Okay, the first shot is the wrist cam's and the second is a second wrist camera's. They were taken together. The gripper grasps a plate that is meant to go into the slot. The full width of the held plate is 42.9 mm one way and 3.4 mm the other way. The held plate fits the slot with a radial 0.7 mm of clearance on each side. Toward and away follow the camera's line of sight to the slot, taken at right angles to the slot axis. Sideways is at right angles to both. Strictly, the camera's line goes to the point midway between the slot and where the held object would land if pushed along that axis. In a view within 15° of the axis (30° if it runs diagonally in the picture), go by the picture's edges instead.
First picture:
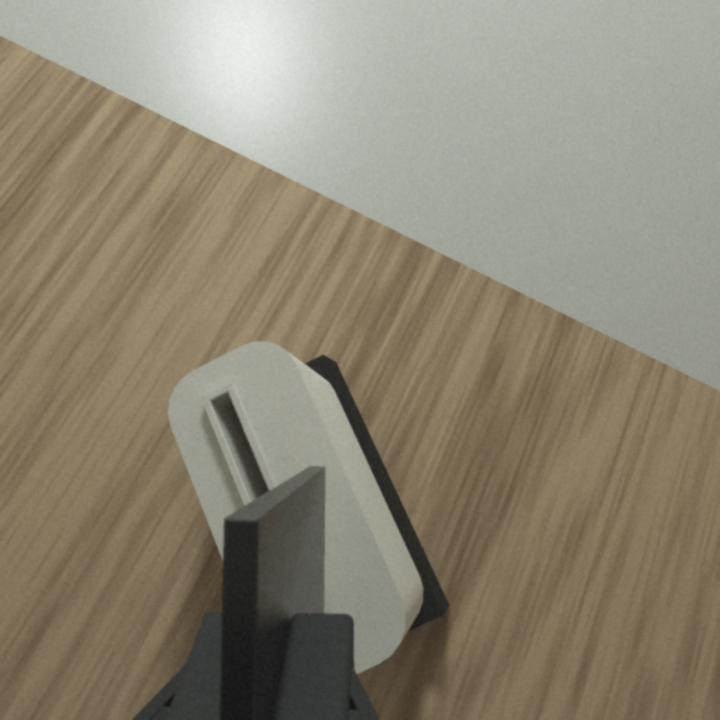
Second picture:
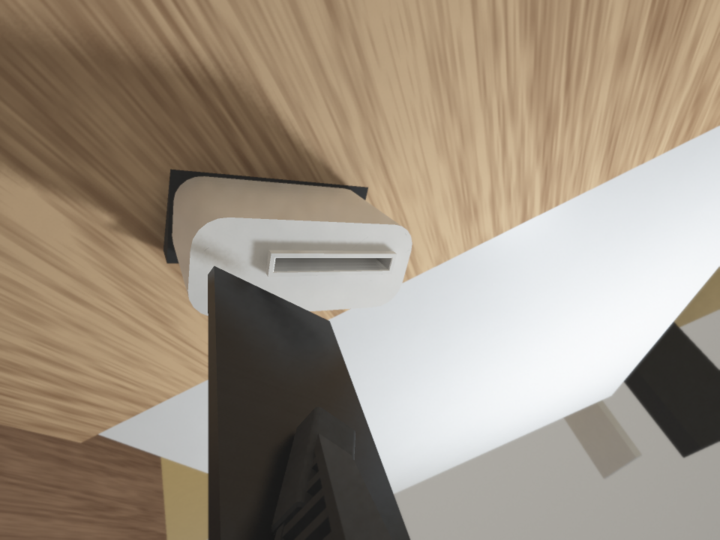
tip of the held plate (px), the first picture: (316, 568)
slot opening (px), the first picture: (253, 481)
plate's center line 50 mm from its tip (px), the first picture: (284, 642)
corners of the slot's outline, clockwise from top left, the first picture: (209, 401), (227, 392), (300, 567), (281, 576)
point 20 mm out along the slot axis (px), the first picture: (221, 479)
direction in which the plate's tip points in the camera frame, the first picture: [0.03, 0.09, 1.00]
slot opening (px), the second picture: (336, 264)
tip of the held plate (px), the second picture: (273, 299)
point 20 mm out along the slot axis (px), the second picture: (362, 292)
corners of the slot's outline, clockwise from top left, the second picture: (275, 258), (391, 258), (388, 270), (273, 271)
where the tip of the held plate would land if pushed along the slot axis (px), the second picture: (266, 286)
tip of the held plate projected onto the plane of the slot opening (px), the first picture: (325, 565)

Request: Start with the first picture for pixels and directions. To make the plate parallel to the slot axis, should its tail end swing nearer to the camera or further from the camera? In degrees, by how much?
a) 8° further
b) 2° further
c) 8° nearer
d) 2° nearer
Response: a

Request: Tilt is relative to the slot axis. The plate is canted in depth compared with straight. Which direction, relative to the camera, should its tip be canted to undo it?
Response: Toward the camera

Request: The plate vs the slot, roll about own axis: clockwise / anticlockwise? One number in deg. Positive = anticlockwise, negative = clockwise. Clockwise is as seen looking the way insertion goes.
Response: -26

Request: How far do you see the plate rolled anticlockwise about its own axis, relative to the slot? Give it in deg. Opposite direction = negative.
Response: -26

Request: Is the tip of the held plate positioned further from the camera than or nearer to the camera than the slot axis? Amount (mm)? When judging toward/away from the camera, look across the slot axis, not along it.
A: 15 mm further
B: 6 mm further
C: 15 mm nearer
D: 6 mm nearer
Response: C

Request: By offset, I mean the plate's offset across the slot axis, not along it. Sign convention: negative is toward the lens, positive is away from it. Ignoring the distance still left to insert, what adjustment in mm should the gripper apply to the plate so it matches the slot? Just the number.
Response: 15

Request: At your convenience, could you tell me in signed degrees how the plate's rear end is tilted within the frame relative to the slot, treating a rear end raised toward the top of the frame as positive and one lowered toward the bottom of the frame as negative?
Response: -7°
